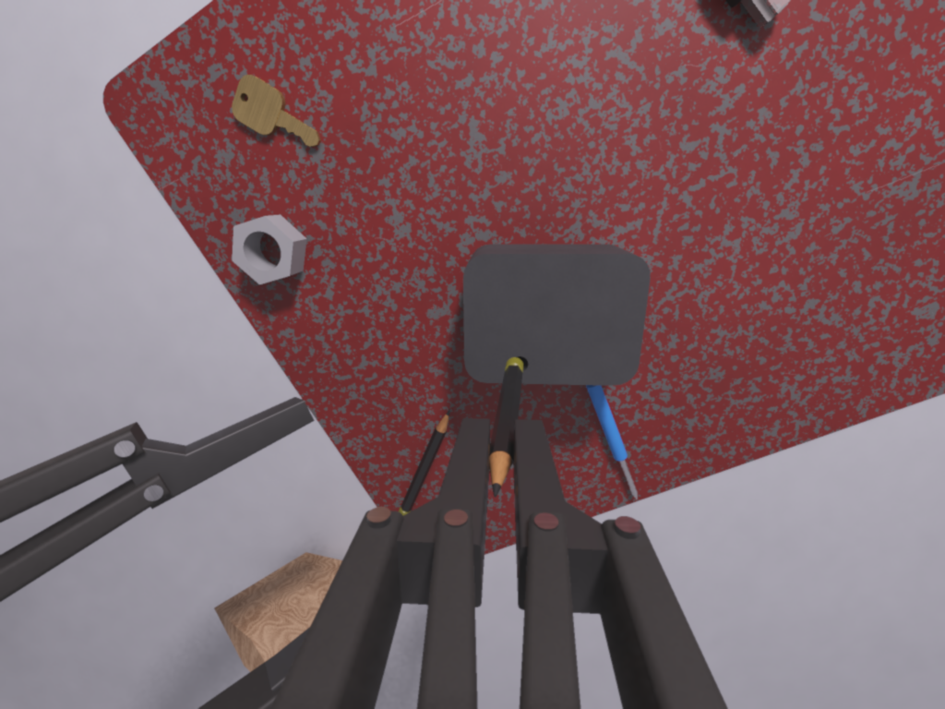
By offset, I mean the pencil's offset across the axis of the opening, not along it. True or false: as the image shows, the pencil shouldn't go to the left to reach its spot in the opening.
True

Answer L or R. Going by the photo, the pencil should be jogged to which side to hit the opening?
R

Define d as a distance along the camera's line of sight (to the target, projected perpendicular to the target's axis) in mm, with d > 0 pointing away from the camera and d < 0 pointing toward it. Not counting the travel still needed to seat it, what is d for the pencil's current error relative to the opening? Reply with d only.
-8

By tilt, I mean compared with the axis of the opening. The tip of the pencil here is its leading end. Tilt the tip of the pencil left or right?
Left
